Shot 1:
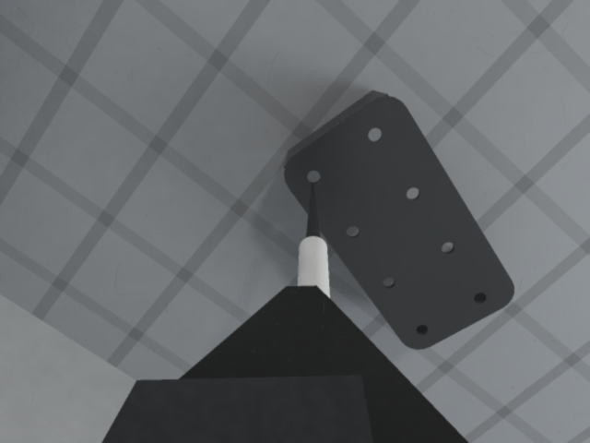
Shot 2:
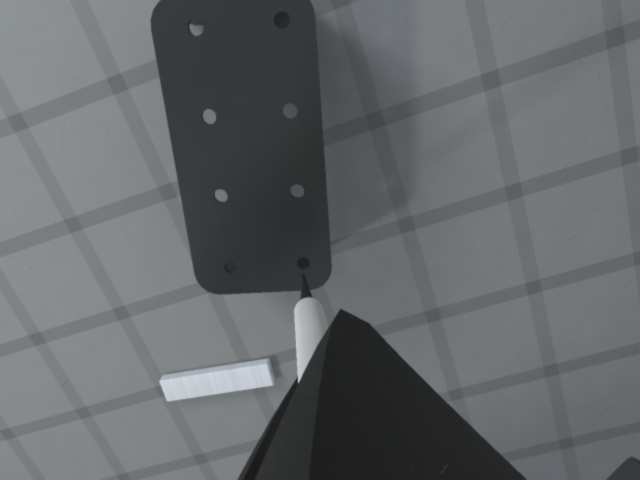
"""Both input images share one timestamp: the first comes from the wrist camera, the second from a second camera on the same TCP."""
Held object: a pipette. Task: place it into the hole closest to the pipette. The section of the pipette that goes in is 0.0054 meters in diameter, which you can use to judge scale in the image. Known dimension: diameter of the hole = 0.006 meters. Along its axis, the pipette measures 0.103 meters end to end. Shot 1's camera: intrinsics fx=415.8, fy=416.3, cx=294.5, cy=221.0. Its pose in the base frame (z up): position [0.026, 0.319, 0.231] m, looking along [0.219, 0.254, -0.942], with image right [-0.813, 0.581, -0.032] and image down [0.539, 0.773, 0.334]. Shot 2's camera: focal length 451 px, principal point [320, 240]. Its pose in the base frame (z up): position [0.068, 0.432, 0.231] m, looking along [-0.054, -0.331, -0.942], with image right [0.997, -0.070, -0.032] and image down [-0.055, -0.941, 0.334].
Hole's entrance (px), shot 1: [313, 177]
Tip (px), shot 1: [312, 183]
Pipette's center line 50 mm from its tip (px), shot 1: [313, 251]
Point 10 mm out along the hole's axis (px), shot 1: [313, 182]
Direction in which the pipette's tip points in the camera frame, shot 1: [0.03, -0.52, 0.86]
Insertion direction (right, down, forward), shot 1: [0.03, -0.33, 0.94]
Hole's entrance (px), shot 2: [303, 263]
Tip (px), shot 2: [302, 274]
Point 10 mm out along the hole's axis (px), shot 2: [301, 272]
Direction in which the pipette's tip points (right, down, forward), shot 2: [-0.07, -0.17, 0.98]
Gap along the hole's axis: 11 mm
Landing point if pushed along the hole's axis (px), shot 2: [304, 263]
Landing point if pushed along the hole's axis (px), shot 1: [312, 177]
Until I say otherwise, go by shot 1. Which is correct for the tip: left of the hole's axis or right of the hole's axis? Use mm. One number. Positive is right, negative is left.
-1
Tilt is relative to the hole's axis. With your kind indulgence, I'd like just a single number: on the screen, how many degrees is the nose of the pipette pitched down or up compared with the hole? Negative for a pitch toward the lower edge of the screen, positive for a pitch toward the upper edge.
+12°
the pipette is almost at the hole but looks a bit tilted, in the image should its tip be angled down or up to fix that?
its tip should be angled down.
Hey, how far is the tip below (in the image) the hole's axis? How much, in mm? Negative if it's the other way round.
0
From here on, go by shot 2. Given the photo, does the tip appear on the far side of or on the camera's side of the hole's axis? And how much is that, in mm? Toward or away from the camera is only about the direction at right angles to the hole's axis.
0 mm
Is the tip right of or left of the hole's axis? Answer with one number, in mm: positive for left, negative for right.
-1
